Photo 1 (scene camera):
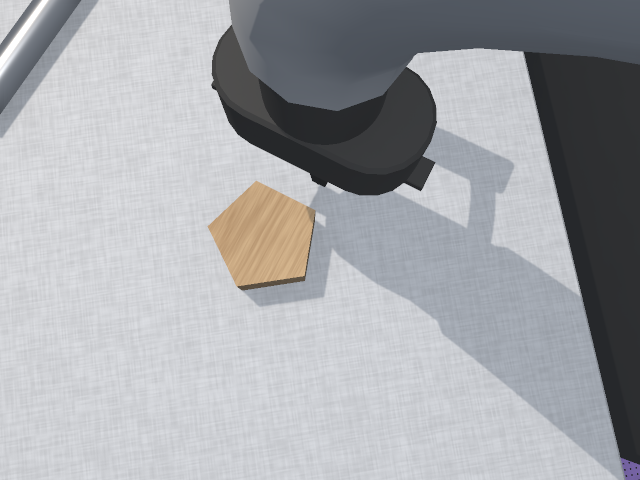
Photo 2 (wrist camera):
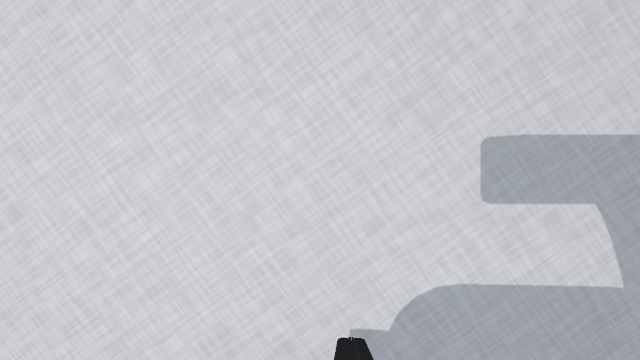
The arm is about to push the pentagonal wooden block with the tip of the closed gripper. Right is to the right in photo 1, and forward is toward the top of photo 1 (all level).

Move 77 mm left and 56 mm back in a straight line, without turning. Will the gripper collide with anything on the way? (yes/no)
yes
